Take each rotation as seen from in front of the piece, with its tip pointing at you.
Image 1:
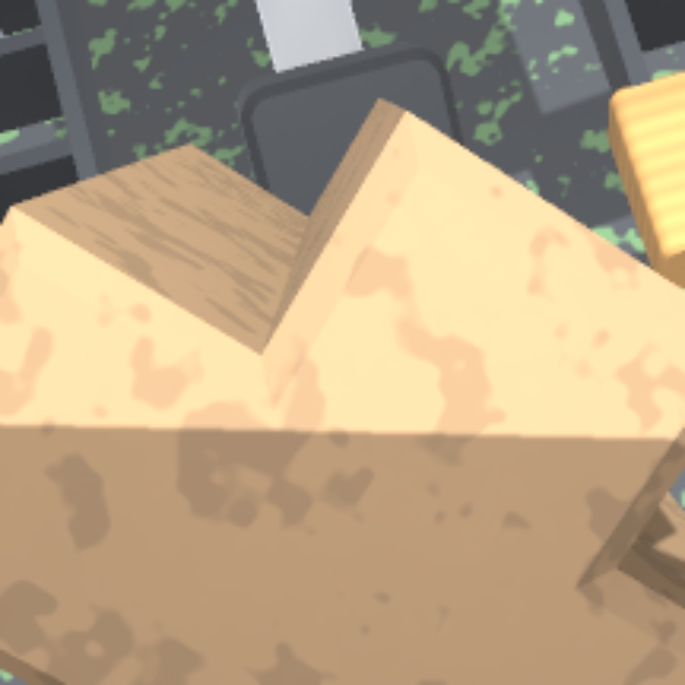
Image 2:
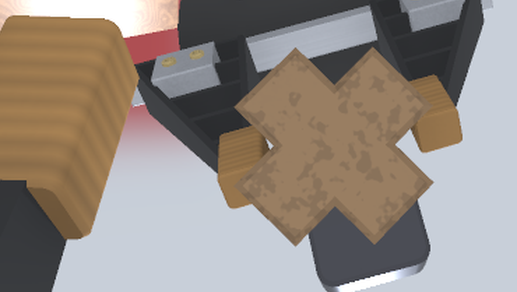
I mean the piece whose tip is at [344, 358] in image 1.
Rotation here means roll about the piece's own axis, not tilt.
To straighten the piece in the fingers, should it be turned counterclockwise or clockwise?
clockwise
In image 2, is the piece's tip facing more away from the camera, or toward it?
toward
